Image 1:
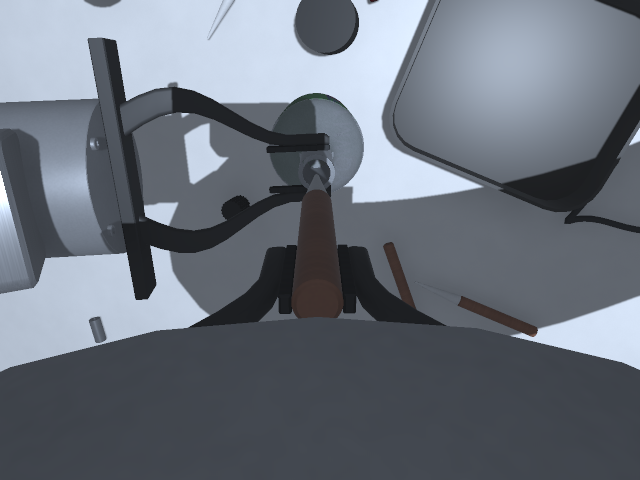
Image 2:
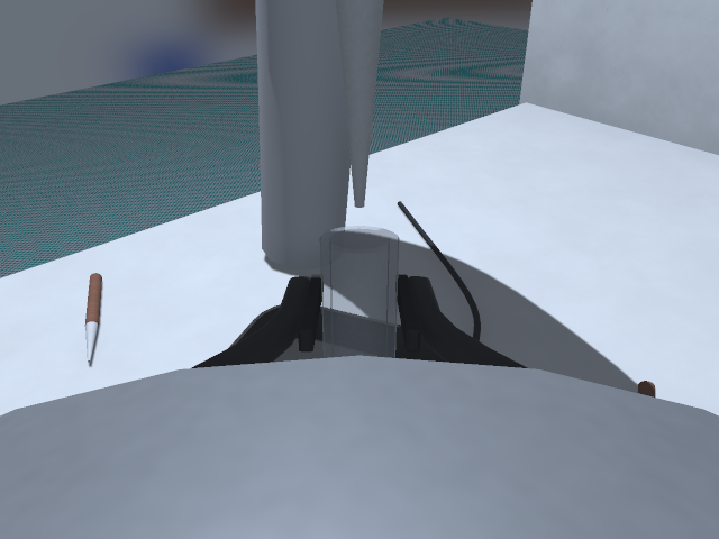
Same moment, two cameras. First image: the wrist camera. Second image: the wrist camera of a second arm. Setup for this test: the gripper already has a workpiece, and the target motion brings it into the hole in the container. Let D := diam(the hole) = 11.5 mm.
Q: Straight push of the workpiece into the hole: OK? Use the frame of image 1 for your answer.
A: Yes. It's lined up and straight, so guide it straight in.
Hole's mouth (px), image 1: (316, 173)
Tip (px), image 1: (316, 176)
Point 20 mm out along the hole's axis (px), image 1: (316, 184)
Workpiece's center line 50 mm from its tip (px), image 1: (316, 211)
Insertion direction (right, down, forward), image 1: [-0.01, -0.34, 0.94]
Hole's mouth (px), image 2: (359, 238)
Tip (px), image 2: (359, 206)
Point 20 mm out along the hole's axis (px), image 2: (359, 131)
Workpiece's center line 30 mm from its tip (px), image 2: (359, 29)
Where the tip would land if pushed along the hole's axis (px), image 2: (359, 238)
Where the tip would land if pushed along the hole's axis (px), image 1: (316, 173)
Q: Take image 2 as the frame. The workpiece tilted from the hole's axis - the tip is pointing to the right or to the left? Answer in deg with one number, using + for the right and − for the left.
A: 0
